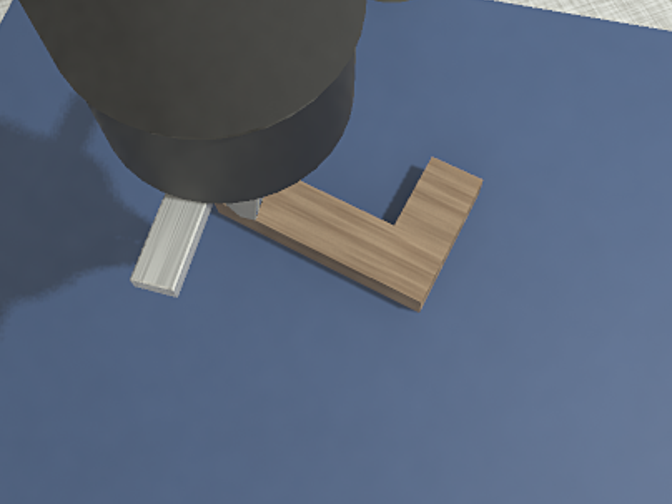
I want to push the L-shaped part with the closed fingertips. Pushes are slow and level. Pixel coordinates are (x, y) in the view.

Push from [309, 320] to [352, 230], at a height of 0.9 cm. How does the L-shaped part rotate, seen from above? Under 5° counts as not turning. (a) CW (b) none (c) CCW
b
